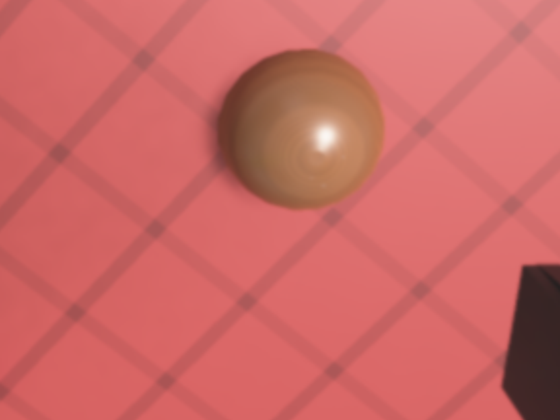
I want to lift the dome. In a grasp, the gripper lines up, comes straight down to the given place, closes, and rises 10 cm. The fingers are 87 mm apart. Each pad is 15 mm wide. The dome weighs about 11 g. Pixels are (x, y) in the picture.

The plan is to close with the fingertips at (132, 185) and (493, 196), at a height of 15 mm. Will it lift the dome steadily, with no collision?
No.
